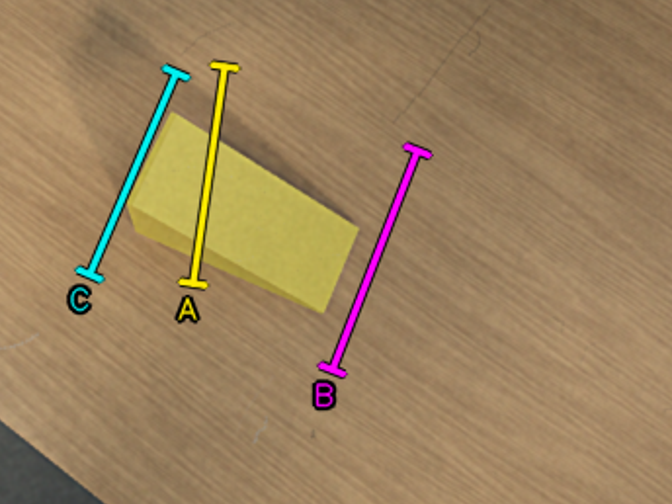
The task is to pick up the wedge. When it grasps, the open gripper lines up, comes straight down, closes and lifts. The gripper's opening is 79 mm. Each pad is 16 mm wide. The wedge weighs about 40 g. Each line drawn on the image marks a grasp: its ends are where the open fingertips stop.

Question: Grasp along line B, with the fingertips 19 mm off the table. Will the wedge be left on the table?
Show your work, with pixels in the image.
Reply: Open fingertips: (332, 369) and (417, 150)
Way in: clear.
Between the pads: nothing. They close 15 mm short of it.
Answer: Yes.
